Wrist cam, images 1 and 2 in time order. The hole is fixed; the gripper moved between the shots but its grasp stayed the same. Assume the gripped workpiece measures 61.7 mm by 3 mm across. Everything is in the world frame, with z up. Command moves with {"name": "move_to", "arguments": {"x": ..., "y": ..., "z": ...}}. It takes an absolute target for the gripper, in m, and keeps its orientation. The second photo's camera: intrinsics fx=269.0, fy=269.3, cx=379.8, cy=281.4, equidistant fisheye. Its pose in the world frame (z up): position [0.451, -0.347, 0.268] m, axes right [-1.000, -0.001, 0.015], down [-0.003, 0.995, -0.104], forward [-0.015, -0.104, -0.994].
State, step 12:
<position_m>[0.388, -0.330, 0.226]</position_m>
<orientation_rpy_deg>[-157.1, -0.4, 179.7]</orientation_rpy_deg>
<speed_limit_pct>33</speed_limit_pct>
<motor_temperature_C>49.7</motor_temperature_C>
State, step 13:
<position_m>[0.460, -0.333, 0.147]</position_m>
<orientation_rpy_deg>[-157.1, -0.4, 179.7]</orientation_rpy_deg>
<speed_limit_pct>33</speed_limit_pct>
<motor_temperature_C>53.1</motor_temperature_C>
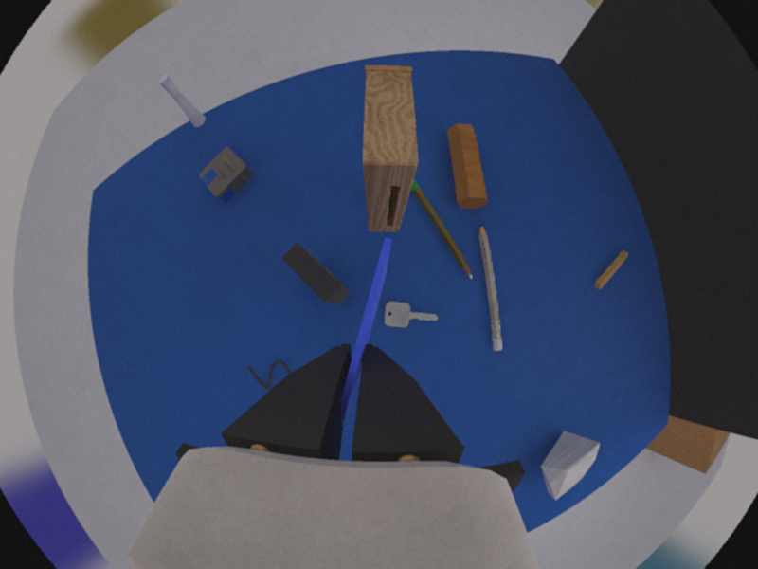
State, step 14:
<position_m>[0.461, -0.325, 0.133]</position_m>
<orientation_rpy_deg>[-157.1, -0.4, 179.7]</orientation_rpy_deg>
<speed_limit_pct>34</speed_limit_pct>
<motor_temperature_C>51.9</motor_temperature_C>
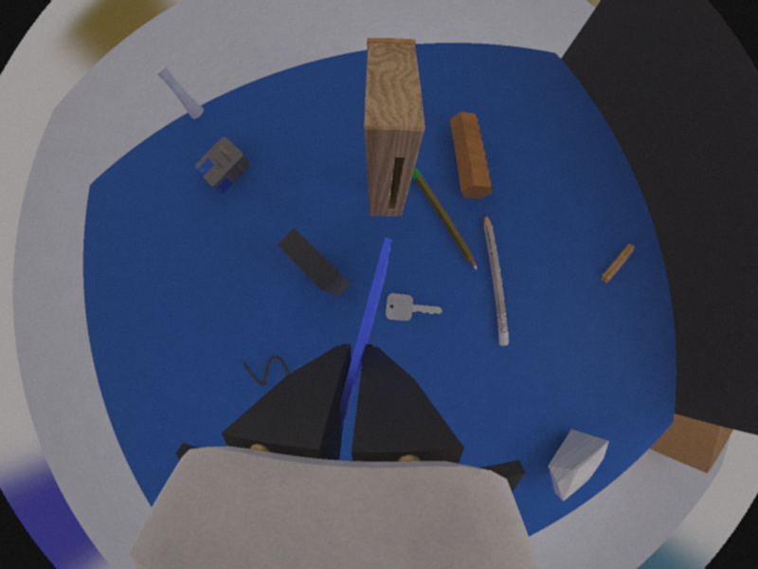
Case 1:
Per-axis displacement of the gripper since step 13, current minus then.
[0.001, 0.008, -0.014]
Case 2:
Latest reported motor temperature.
51.9 C
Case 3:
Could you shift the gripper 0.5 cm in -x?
{"name": "move_to", "arguments": {"x": 0.456, "y": -0.325, "z": 0.133}}
